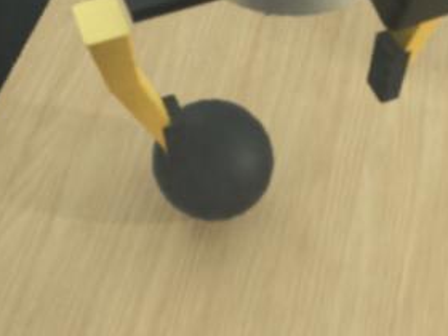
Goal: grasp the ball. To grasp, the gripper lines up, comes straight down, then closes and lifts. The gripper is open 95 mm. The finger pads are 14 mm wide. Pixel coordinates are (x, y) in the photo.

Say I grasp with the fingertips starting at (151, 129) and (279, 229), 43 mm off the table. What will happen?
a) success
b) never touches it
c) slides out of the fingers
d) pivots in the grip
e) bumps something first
a
